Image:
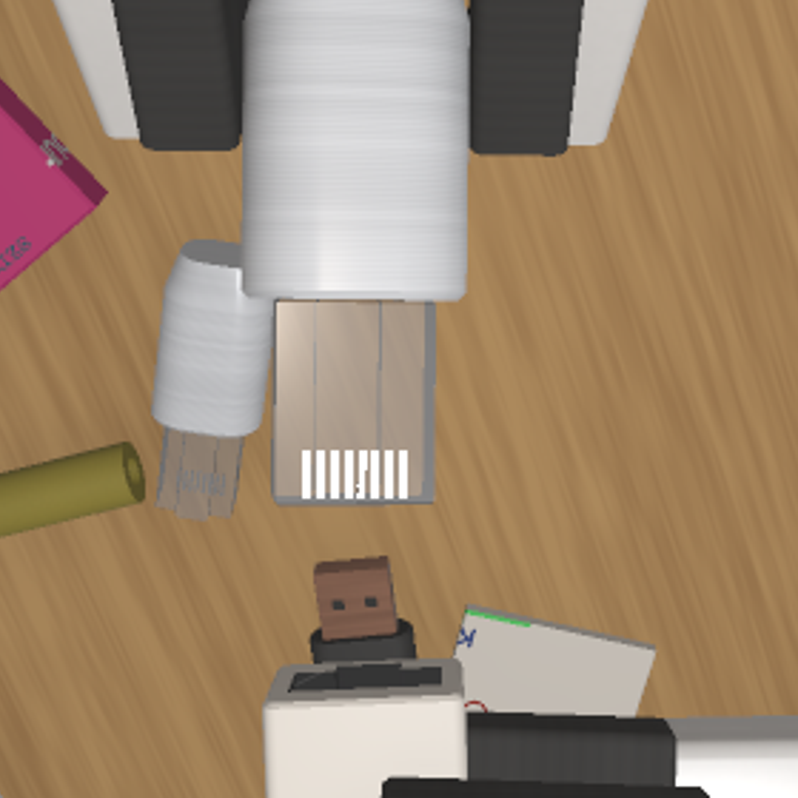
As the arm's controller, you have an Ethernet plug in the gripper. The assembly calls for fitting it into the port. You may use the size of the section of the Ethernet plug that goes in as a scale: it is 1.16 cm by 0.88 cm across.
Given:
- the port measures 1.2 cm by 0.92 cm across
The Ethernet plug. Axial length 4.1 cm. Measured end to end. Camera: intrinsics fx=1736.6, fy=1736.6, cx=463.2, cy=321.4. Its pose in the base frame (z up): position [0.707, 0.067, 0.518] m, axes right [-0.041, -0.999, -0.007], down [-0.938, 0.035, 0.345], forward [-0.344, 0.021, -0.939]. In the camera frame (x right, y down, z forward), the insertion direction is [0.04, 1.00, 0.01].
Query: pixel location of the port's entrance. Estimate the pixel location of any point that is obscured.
(366, 679)
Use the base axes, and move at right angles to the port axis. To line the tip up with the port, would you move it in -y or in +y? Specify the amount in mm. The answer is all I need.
+y, 0.2 mm
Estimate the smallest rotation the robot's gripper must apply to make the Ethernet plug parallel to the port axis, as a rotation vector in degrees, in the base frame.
[1, 0, 3]
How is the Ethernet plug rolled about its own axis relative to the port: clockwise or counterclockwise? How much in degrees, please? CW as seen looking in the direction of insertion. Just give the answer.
Counterclockwise, 8°
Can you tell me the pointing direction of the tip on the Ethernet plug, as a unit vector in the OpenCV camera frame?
[-0.01, 1.00, 0.01]
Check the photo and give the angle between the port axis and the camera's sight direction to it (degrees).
78°
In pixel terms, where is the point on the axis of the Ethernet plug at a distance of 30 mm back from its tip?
(355, 97)
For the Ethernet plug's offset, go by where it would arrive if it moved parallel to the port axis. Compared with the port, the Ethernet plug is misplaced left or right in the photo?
Left
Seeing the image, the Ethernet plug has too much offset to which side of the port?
The left
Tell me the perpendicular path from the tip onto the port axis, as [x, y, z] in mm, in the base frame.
[-3.1, 0.2, -8.7]
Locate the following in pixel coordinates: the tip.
(350, 500)
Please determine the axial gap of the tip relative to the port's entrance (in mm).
15.3 mm
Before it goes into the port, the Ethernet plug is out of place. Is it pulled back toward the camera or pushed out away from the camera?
Pulled back
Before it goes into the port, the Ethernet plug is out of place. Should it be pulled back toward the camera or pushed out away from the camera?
Pushed out
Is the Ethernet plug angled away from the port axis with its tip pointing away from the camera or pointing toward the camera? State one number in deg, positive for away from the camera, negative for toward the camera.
0
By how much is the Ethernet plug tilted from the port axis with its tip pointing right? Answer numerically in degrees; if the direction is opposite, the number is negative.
-3
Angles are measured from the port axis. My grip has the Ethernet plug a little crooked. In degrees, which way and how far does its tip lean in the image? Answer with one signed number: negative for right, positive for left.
3°
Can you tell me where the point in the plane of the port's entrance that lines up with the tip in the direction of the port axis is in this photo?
(359, 705)
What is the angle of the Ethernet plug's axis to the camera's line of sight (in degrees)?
83°
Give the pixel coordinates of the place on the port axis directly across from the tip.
(358, 487)
